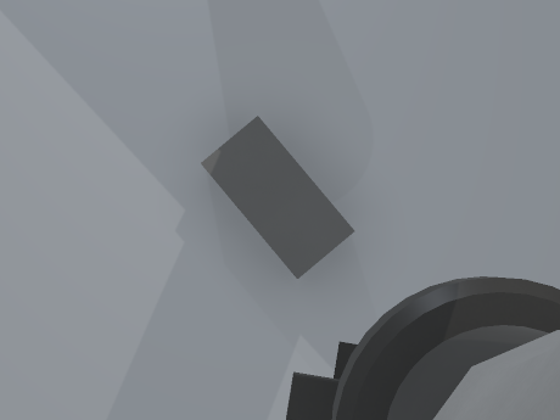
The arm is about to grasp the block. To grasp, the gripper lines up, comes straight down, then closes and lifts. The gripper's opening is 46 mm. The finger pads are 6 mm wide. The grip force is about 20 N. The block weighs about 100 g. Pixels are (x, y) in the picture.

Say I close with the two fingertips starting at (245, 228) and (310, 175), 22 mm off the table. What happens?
It's held firmly, and lifts cleanly.
